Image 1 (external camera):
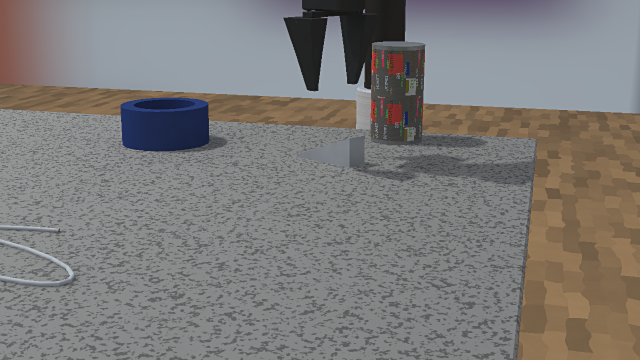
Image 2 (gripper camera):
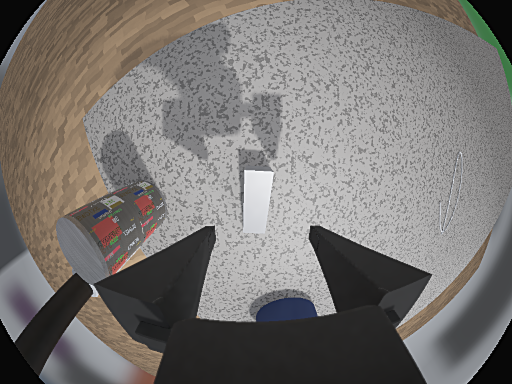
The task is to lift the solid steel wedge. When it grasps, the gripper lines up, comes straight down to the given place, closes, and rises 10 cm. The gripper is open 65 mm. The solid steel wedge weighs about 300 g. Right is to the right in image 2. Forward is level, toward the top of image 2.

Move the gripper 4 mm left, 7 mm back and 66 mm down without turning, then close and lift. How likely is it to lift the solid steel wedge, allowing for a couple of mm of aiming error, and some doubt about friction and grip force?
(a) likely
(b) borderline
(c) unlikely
b

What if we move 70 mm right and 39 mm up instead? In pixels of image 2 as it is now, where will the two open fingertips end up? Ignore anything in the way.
(337, 264) and (414, 248)

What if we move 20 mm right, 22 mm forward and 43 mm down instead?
(245, 185) and (318, 186)
